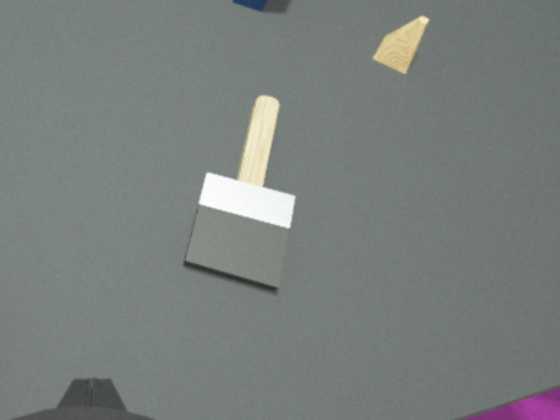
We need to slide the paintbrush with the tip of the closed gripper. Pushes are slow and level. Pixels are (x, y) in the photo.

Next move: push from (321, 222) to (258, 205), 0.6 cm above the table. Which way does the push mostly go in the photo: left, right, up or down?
left

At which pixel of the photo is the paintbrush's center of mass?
(245, 201)

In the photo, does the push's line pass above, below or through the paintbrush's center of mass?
Through it

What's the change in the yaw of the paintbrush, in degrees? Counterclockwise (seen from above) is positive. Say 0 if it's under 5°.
0
